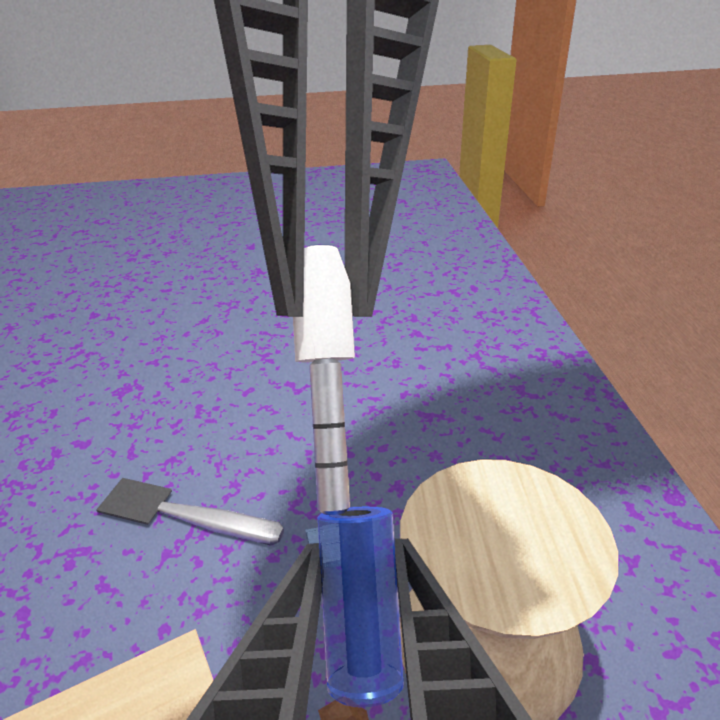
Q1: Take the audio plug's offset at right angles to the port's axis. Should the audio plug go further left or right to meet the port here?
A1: right
